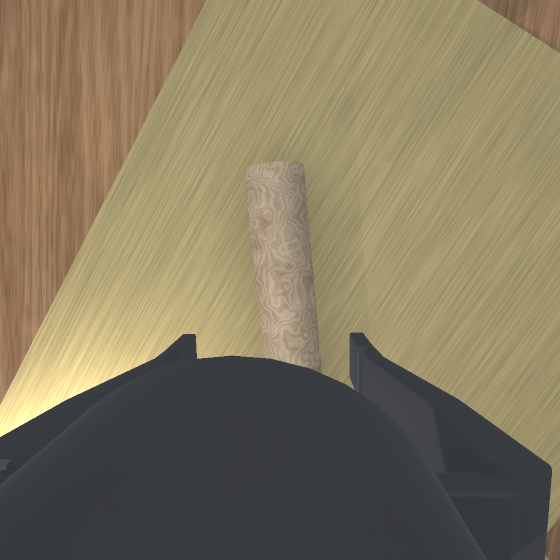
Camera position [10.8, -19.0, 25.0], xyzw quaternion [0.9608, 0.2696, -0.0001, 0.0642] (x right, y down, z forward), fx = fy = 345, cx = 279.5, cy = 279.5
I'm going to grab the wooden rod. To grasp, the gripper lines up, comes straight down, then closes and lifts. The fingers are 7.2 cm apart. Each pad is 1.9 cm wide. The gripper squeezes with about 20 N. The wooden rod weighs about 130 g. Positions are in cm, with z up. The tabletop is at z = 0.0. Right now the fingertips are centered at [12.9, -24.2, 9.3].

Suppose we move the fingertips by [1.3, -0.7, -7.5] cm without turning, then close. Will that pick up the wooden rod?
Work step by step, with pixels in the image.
Open fingertips: [237, 337] and [341, 336]
Their height above the table: 1.8 cm
Way in: clear.
The fingers overlap it by 2.1 cm from their tips.
Width at the pads: 4.0 cm
Once gripped, the pads press on it head-on.
Weight: about 130 g
Center of mass: [287, 302], 2.4 cm horizontally from the middle of where it's gripped
The pads can hold that.
Answer: Yes
